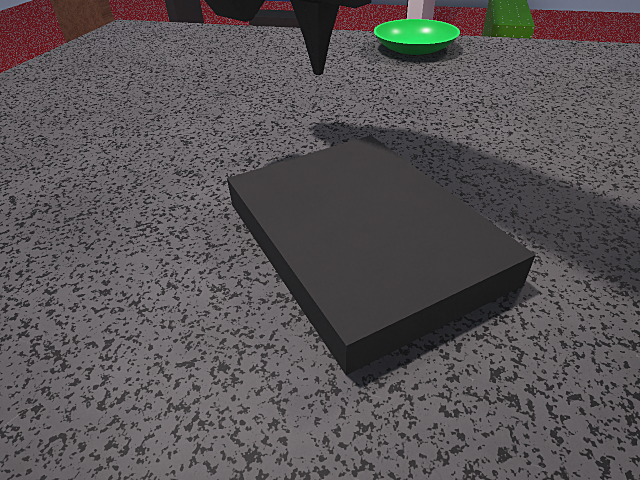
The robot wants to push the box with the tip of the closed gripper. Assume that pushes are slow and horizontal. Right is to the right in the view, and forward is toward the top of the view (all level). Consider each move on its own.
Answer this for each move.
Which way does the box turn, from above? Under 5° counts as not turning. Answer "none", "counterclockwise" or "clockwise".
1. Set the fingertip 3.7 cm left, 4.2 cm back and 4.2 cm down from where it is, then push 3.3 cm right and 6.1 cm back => none
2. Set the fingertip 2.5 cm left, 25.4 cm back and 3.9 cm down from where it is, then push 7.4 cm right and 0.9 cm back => counterclockwise
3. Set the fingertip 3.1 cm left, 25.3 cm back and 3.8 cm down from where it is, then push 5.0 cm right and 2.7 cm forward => counterclockwise
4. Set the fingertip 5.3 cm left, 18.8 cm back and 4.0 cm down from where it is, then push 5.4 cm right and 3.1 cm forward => clockwise
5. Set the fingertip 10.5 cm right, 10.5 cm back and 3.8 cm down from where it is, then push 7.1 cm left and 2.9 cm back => counterclockwise
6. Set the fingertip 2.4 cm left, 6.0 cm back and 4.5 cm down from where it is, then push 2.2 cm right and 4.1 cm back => none
